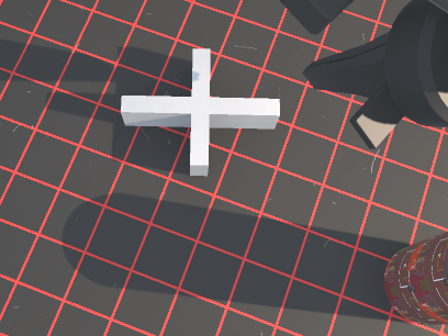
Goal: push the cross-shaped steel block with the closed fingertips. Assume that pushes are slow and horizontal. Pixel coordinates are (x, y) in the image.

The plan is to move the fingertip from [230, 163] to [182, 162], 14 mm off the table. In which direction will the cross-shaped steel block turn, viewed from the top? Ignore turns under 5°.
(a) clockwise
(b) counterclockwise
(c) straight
a

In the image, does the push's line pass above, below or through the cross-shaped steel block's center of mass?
Below it

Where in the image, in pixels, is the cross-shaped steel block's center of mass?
[200, 112]

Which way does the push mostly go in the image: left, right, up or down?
left
